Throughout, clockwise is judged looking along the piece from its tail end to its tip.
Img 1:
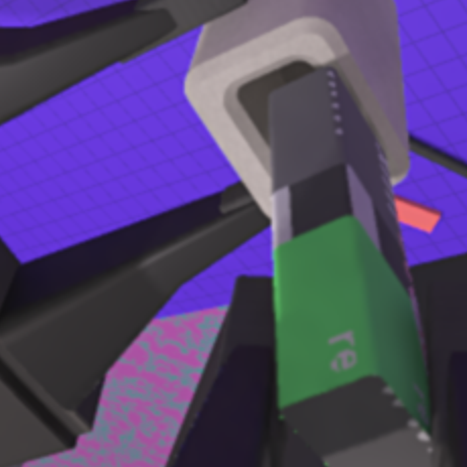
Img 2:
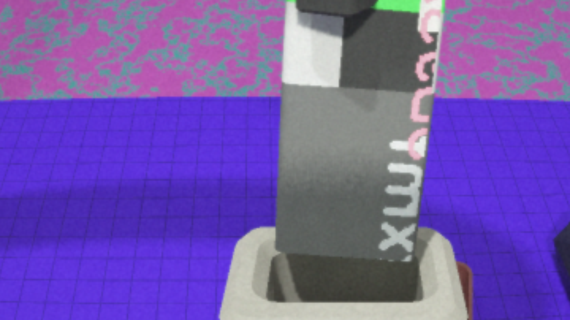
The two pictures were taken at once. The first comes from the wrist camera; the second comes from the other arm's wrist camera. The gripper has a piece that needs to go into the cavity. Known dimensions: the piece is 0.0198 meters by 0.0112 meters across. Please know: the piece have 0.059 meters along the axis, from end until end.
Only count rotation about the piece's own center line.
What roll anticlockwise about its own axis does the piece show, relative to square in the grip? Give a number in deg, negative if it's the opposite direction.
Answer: 27
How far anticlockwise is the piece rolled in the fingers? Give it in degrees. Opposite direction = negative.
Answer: 27
